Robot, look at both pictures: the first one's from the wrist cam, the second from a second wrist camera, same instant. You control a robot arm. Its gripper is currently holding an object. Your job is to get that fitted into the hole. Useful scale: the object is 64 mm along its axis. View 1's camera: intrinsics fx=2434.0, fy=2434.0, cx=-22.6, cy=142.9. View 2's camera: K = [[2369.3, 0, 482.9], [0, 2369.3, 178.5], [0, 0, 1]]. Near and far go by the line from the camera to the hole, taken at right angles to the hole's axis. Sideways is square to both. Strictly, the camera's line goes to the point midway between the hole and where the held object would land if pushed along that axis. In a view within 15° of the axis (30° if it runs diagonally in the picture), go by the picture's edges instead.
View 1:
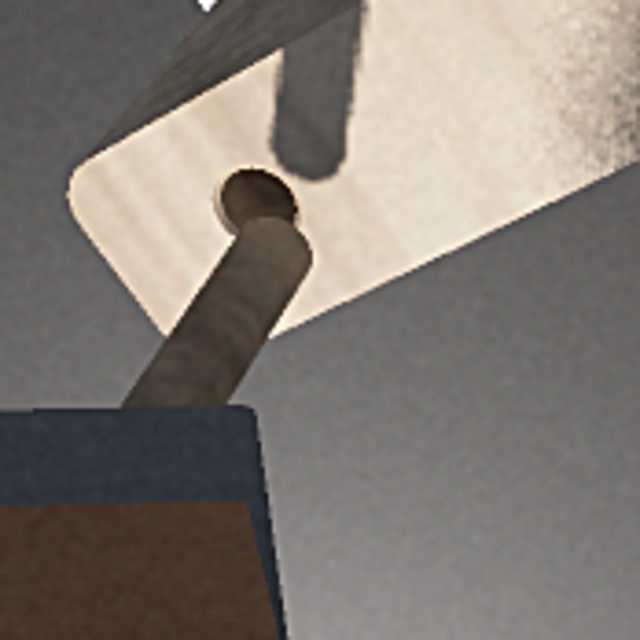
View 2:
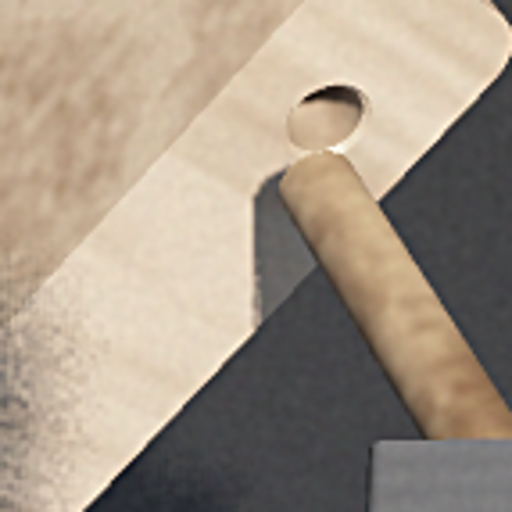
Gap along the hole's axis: 4.8 mm
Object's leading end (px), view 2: (315, 183)
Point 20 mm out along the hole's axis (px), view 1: (144, 370)
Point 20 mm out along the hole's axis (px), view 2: (458, 325)
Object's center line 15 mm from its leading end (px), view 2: (413, 339)
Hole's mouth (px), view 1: (256, 206)
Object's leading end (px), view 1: (274, 251)
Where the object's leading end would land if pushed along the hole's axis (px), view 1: (298, 214)
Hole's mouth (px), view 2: (327, 122)
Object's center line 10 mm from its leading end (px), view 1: (220, 334)
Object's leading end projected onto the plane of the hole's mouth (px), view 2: (287, 136)
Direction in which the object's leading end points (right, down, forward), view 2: [-0.43, -0.61, 0.67]
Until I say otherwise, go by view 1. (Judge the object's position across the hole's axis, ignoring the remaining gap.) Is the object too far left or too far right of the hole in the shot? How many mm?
Right, 2.5 mm
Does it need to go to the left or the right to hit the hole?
left
